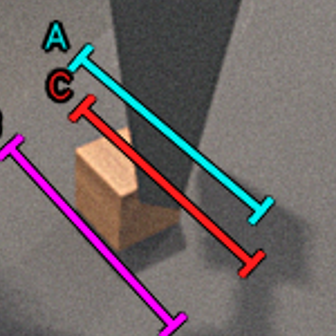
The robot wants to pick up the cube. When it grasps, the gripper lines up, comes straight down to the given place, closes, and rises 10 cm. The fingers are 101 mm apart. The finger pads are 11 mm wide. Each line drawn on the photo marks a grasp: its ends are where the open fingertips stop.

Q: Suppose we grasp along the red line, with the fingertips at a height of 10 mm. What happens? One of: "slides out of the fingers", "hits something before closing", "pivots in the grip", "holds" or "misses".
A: holds
